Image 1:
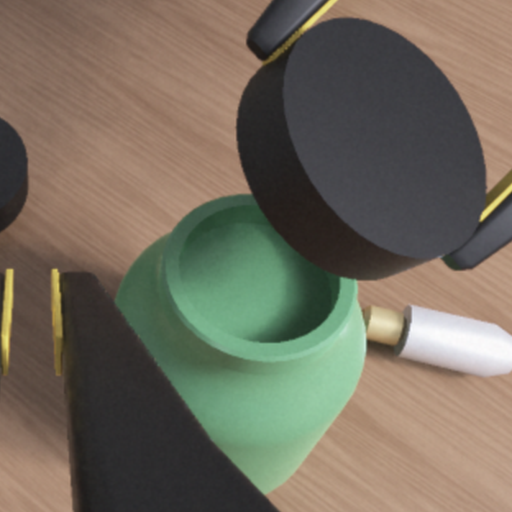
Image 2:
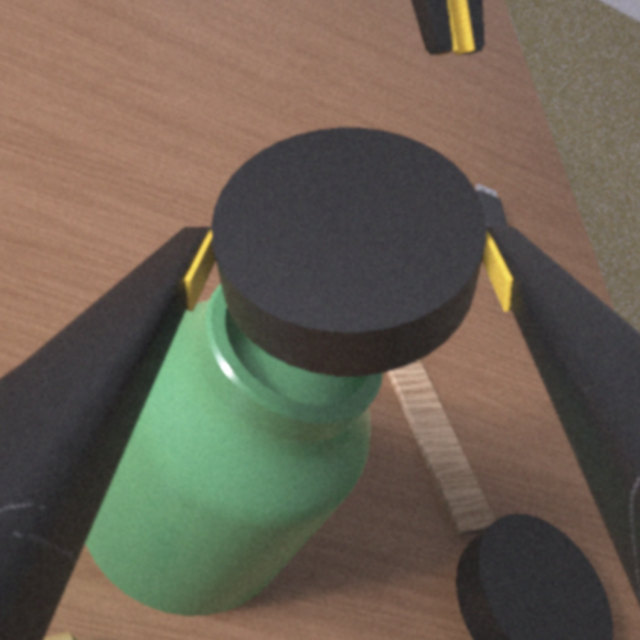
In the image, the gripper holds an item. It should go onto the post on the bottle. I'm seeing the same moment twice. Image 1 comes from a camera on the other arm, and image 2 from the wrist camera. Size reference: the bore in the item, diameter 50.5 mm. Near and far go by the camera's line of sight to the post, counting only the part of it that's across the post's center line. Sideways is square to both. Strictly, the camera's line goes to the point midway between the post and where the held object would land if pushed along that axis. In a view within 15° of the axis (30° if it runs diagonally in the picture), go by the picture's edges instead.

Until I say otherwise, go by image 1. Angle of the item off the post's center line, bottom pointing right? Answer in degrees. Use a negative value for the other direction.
-27.3

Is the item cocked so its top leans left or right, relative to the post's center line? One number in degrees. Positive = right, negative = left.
27.3

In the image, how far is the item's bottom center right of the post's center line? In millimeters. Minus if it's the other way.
6.8

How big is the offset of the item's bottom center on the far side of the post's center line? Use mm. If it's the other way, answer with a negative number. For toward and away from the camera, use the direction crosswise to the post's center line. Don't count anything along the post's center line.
10.0

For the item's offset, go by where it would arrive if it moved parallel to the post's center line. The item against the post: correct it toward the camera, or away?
toward the camera
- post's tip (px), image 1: [259, 271]
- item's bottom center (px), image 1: [336, 163]
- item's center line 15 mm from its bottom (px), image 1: [387, 134]
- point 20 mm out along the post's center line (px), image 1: [276, 228]
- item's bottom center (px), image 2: [348, 265]
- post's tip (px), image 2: [300, 336]
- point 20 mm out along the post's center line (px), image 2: [333, 286]
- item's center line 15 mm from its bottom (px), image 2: [348, 219]
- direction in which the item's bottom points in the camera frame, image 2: [0.00, 0.67, 0.74]
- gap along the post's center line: 37.1 mm
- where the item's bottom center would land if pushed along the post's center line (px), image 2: [281, 366]
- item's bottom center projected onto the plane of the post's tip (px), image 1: [297, 250]
